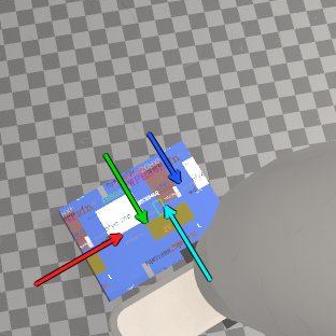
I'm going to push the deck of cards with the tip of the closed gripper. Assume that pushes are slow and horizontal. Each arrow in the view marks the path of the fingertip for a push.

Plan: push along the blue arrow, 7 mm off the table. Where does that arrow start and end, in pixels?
From (149, 134) to (178, 181)

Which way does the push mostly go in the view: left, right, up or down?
down

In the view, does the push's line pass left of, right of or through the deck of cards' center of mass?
Right of it

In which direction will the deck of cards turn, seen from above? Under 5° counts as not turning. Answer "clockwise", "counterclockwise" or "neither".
clockwise
